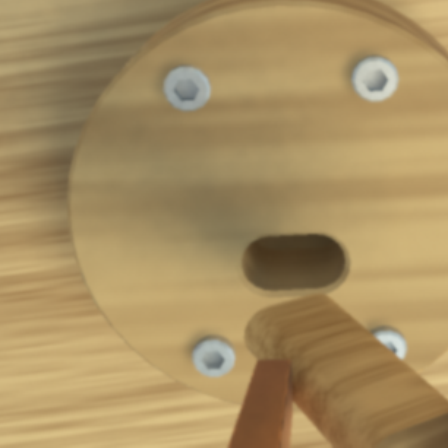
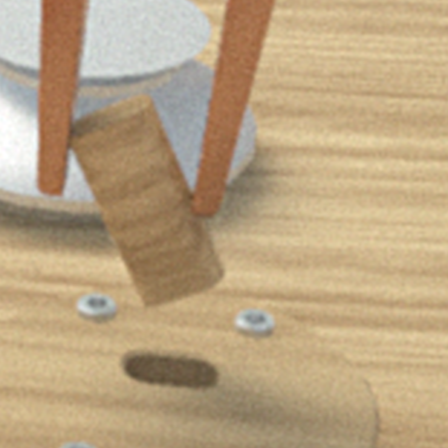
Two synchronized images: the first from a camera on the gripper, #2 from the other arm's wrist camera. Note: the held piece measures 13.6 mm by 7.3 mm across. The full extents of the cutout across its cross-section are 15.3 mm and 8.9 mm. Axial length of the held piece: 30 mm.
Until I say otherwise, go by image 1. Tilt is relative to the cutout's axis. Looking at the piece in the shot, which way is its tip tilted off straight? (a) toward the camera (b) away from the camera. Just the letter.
b
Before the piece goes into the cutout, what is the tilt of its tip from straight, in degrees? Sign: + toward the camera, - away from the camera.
-3°
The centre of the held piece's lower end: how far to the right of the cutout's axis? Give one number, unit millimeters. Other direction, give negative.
0.3
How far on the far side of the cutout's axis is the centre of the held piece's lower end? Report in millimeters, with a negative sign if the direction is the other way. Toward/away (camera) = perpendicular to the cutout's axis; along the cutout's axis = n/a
2.0
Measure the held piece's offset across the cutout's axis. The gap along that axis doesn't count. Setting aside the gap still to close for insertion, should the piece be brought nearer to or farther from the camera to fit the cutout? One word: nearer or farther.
nearer
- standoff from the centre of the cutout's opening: 13.4 mm
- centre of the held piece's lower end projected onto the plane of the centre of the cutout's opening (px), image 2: [172, 361]
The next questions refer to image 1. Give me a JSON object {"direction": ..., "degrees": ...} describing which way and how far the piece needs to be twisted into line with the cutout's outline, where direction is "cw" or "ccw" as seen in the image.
{"direction": "ccw", "degrees": 3}
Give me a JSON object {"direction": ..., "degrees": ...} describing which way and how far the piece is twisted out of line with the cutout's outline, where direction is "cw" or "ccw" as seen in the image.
{"direction": "cw", "degrees": 3}
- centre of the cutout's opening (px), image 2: [172, 367]
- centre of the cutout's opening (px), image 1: [293, 264]
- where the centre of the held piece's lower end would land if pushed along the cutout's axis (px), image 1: [294, 276]
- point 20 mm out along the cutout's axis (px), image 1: [288, 337]
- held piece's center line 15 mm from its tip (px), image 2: [146, 204]
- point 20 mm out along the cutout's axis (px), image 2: [189, 255]
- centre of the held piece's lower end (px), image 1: [291, 324]
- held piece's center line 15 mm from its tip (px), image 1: [348, 380]
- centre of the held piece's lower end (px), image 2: [183, 287]
